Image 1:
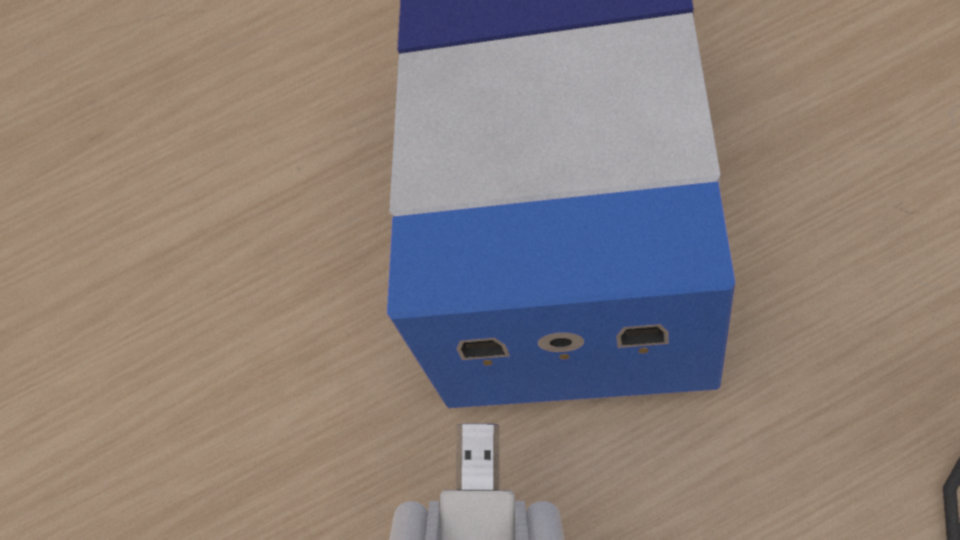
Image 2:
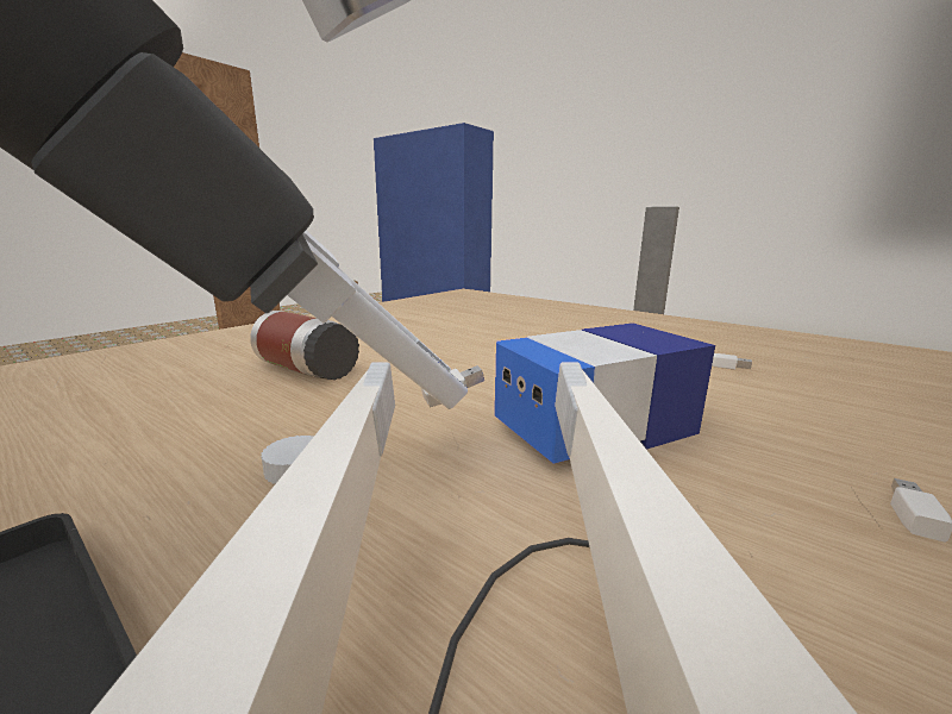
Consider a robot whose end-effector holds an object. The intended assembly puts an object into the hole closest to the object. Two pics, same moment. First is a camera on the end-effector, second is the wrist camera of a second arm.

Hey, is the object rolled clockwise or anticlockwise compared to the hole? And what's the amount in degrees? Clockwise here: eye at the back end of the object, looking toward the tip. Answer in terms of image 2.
11.1° clockwise
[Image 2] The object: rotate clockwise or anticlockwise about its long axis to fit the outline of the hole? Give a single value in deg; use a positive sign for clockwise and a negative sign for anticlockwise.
-11.1
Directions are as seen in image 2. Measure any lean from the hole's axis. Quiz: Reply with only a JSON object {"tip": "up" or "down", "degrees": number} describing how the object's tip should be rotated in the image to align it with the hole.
{"tip": "down", "degrees": 13.4}
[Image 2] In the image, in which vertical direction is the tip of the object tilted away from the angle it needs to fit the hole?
Up
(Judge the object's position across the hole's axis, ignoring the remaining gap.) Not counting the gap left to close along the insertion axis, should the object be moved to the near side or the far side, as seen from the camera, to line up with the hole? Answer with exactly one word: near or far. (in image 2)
far
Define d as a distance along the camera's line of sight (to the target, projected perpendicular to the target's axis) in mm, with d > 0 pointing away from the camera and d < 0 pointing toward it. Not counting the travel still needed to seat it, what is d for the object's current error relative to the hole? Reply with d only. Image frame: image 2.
-1.8
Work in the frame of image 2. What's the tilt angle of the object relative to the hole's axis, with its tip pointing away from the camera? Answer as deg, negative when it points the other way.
-9.5
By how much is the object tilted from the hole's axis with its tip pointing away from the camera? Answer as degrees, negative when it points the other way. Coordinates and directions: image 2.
-9.5
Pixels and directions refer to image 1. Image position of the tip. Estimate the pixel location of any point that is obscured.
(478, 424)
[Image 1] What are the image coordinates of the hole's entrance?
(481, 348)
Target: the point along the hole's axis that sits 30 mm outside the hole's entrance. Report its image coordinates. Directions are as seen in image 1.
(482, 497)
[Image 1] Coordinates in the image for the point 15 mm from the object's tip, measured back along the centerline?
(477, 507)
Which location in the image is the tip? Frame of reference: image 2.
(480, 372)
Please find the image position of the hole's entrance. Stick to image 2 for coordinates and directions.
(506, 375)
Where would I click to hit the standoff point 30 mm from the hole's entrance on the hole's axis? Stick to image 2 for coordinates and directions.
(460, 383)
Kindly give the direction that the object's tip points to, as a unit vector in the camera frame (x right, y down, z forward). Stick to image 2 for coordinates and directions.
[0.89, -0.36, 0.27]
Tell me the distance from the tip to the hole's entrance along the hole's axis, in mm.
17.5
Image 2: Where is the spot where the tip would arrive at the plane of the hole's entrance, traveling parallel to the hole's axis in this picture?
(507, 368)
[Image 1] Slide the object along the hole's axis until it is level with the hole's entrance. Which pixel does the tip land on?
(477, 339)
